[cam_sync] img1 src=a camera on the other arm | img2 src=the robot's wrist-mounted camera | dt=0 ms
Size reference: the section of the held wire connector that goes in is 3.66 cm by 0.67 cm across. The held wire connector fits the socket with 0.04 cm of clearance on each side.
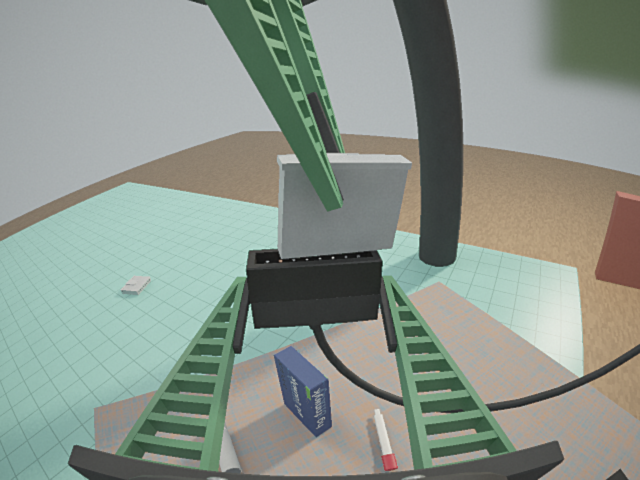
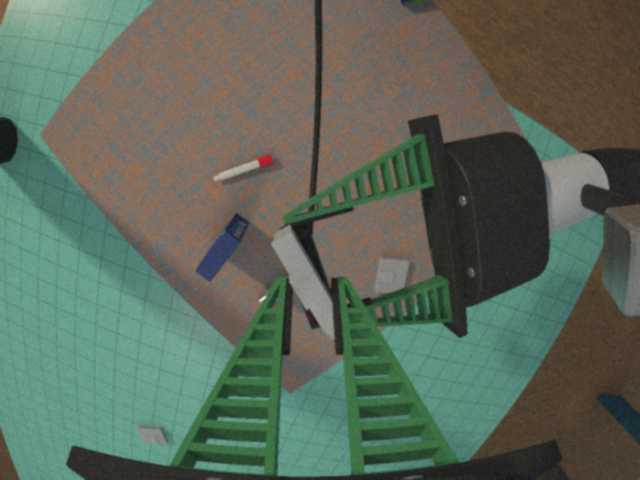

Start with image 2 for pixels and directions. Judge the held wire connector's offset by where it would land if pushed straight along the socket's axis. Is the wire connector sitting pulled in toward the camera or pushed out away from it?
Pulled in toward the camera, 7.2 mm.
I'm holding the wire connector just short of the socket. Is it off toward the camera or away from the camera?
It's off toward the camera.
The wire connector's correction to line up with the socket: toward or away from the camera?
Away
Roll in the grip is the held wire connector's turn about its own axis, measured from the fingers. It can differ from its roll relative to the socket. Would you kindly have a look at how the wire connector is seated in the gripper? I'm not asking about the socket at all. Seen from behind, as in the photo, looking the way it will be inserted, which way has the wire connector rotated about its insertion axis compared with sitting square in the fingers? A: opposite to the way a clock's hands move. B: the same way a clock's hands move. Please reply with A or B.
A
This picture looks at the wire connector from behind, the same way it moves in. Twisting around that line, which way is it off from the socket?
Counterclockwise.
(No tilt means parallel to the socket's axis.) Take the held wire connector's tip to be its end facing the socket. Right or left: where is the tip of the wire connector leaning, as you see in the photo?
left
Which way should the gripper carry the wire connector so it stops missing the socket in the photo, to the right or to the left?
It should carry it to the right.
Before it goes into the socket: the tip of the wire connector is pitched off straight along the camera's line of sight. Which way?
Away from the lens
